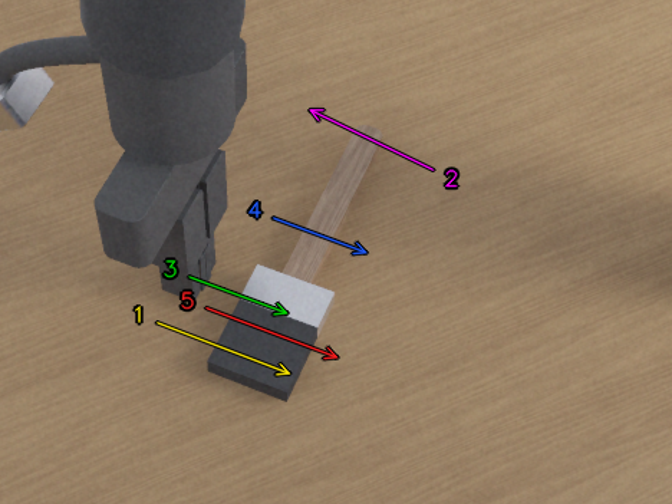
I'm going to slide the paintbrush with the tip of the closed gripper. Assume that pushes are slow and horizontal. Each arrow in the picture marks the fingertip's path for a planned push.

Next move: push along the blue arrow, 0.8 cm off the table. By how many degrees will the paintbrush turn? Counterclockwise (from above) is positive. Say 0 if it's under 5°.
-33
